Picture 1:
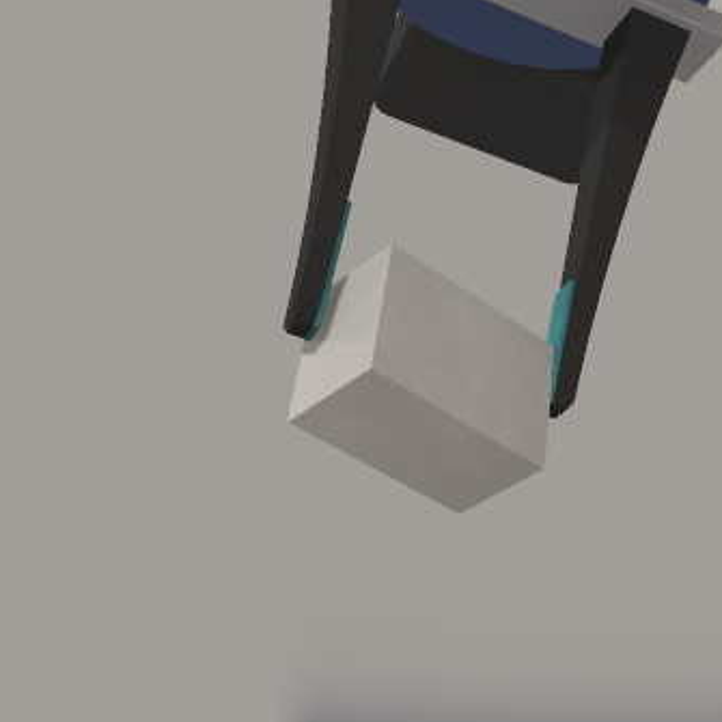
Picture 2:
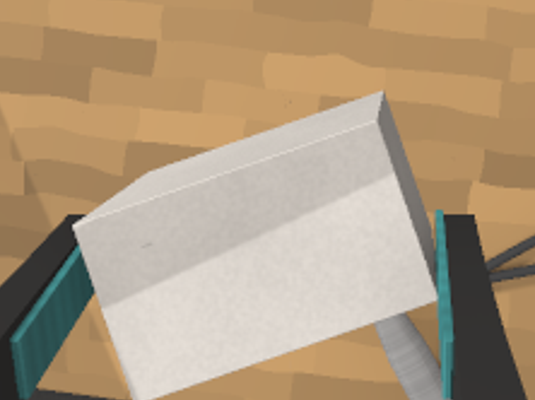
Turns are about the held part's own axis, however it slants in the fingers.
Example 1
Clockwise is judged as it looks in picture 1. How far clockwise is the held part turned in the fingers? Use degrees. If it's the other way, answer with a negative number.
19

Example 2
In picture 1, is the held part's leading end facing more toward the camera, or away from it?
toward

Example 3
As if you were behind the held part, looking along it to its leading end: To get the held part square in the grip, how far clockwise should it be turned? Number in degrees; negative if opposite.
19
